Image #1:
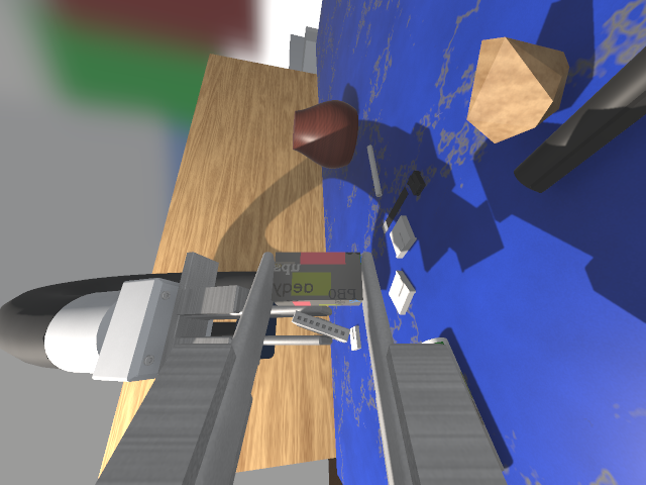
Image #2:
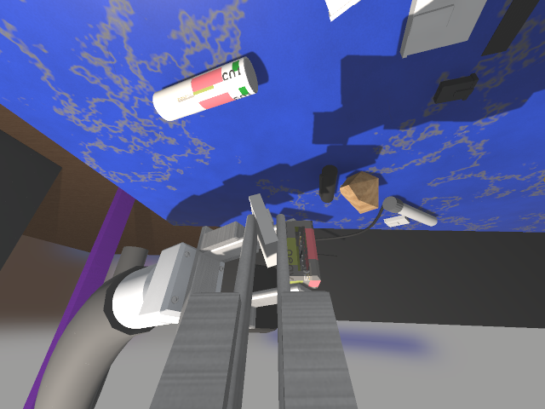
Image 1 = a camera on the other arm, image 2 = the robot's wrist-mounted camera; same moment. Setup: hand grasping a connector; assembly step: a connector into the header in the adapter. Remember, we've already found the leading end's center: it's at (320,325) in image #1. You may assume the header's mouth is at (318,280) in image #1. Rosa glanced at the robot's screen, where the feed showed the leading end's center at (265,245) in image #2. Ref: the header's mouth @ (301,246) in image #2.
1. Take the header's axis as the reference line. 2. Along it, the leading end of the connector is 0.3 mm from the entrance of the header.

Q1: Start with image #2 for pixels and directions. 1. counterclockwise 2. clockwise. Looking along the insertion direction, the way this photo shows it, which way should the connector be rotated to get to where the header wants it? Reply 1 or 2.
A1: 2
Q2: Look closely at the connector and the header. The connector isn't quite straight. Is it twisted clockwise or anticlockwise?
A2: anticlockwise
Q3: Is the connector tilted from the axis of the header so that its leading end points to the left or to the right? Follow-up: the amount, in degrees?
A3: 1 degree left
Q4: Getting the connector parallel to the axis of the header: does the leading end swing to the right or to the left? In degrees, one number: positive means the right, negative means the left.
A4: 1
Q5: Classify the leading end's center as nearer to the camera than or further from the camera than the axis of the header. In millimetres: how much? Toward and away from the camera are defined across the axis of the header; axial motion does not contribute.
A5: 0.4 mm further
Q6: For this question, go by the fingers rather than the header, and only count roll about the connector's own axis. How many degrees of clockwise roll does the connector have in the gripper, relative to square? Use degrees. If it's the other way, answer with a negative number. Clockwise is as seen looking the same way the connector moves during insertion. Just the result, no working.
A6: -19
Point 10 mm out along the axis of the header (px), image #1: (318,285)
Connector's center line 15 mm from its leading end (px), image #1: (321,327)
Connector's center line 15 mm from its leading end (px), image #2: (263,231)
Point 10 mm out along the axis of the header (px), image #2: (303,238)
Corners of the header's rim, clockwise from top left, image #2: (294,226), (304,226), (309,270), (298,270)
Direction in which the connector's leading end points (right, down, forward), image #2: [0.00, 0.62, 0.79]
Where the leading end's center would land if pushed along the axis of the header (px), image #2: (265,245)
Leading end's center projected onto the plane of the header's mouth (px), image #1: (320,325)
